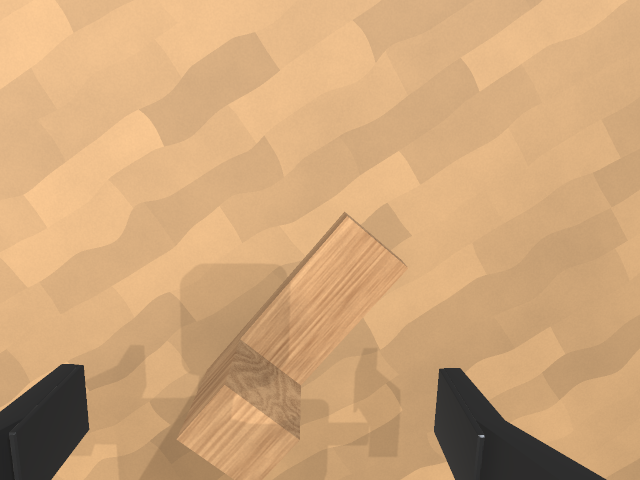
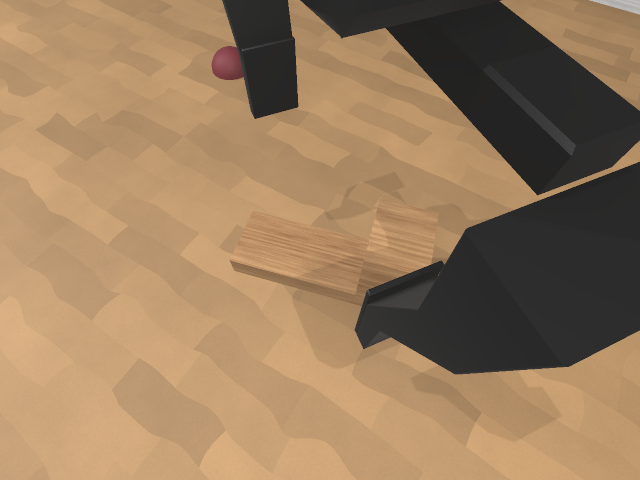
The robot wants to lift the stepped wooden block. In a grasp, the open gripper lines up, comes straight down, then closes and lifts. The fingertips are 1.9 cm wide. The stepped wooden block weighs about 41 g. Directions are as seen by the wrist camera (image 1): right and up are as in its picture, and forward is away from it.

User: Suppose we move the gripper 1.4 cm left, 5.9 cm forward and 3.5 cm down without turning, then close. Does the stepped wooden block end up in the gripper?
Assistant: No

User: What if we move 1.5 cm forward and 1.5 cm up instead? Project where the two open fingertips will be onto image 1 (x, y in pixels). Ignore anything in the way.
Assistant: (113, 329) and (423, 333)

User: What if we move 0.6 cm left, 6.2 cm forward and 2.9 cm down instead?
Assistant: (150, 417) and (382, 418)

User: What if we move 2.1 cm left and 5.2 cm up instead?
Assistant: (8, 198) and (359, 206)

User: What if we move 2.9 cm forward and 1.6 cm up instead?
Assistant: (132, 316) and (413, 320)

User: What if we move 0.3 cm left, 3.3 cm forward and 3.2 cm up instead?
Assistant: (128, 268) and (402, 273)
